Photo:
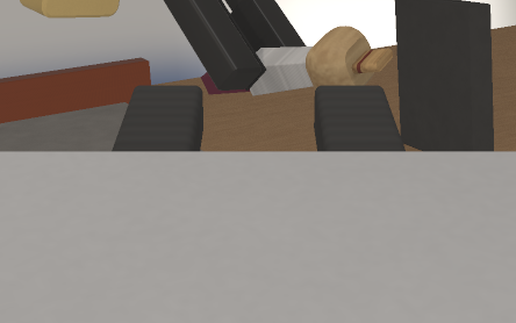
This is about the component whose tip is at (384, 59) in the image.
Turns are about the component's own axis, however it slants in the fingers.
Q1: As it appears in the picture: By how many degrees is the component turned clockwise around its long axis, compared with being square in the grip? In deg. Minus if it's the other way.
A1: -29
